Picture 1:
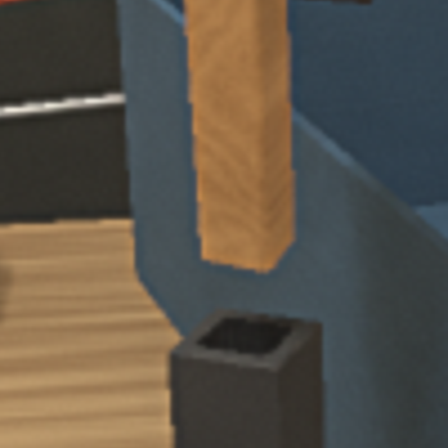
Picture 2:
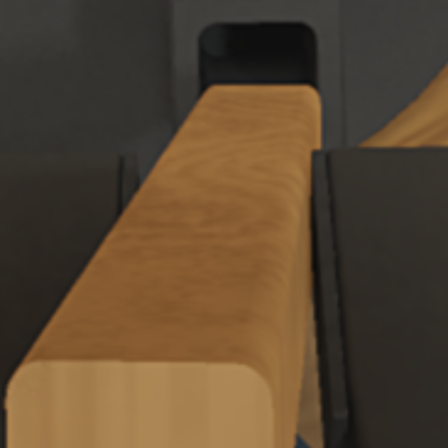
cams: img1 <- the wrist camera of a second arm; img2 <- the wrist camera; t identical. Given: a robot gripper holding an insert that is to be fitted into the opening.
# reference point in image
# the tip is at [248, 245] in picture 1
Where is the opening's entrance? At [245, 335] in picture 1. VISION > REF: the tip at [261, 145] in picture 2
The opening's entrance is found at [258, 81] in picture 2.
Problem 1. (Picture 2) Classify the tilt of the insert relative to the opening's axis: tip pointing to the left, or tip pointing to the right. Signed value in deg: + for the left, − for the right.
-4
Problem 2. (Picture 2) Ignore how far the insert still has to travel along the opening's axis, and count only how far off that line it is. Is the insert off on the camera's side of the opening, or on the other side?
the other side
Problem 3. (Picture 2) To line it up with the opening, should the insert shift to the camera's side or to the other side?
the camera's side
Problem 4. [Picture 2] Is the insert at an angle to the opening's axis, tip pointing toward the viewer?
No
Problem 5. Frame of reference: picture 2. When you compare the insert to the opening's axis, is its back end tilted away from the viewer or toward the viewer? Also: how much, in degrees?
Toward, 11°
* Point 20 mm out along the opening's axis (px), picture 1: [239, 181]
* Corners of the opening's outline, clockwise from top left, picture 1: [192, 345], [225, 314], [298, 325], [267, 356]
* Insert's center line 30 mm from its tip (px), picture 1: [237, 19]
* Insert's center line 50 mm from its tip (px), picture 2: [213, 285]
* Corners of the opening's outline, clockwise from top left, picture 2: [197, 24], [316, 21], [318, 137], [200, 139]
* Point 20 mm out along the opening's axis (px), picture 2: [265, 162]
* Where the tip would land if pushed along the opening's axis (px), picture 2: [257, 100]
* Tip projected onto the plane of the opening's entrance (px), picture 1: [251, 330]
